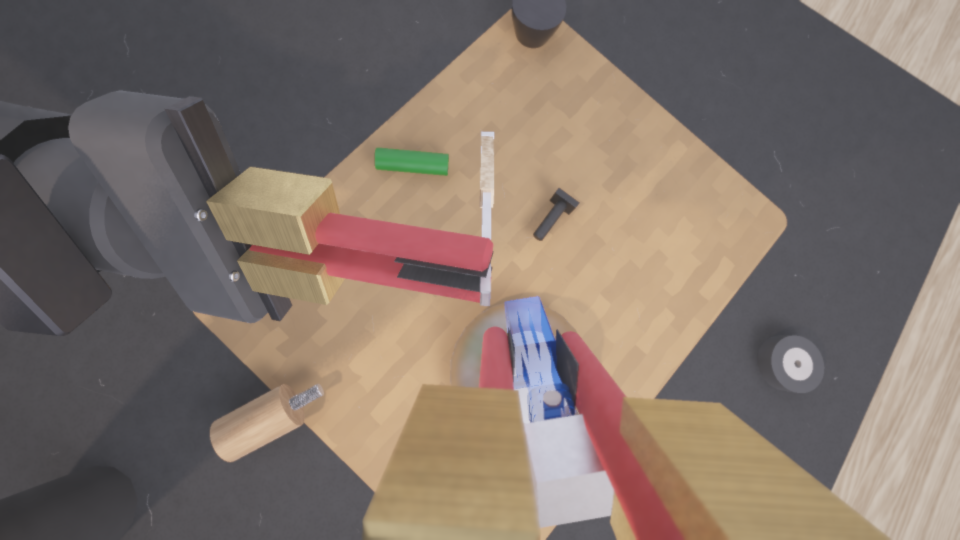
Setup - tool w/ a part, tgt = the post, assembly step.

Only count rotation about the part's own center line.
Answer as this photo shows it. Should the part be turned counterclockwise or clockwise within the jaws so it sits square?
Clockwise
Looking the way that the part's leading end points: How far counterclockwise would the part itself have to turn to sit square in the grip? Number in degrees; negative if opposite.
-9
